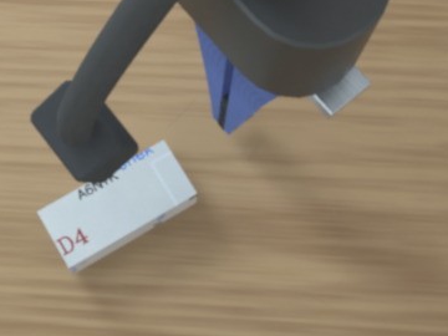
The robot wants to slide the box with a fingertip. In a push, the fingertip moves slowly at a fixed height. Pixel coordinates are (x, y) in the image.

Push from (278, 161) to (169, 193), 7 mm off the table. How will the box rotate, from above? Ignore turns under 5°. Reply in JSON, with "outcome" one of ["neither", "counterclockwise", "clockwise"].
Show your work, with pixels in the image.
In the image, it goes mostly left.
The center of mass is at (118, 207).
The push's line passes through the center of mass.
Pushing left, through the center of mass, slides it with almost no turn.
Answer: {"outcome": "neither"}
